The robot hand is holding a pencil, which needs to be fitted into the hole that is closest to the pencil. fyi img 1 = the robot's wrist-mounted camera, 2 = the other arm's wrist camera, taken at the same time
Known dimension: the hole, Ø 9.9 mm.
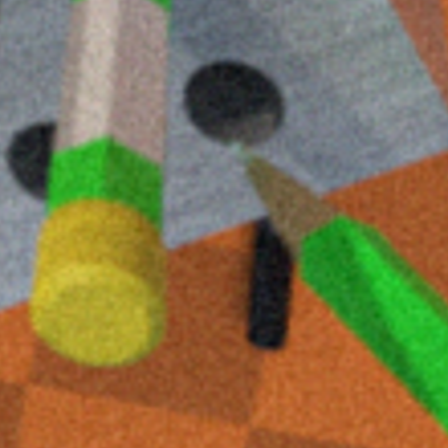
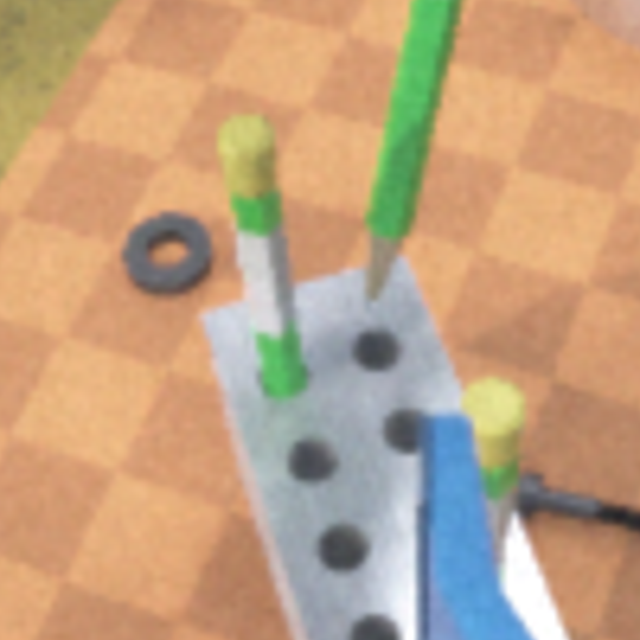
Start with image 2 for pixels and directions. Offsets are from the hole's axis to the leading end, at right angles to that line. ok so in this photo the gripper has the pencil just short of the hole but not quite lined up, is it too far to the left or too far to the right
too far to the left

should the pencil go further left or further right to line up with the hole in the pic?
further right

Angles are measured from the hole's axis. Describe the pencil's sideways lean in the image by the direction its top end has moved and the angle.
Right, 13.4°

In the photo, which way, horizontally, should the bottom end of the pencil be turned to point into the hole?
Right

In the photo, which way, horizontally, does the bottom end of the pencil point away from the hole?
Left

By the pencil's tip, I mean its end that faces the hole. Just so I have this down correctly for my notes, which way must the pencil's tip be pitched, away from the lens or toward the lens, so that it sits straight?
Away
